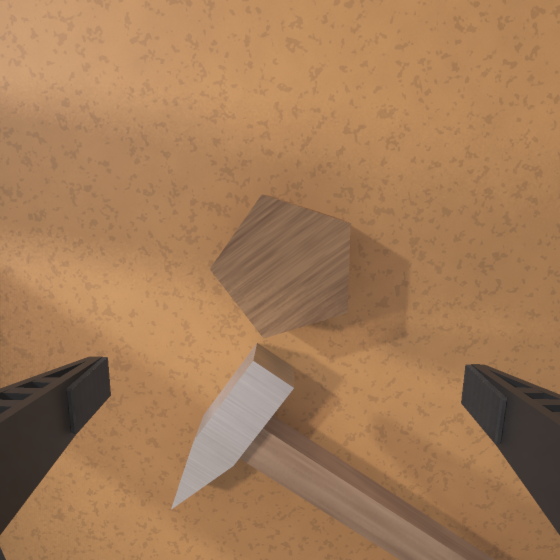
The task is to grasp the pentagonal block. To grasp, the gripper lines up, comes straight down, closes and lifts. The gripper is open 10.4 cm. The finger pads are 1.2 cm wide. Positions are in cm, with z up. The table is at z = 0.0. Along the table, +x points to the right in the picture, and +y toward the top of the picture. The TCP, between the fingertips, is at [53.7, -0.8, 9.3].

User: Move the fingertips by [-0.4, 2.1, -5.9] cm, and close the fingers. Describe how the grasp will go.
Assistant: The fingers miss it, and close on air.

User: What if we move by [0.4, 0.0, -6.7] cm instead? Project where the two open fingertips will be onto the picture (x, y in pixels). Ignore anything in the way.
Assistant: [183, 312] and [409, 316]
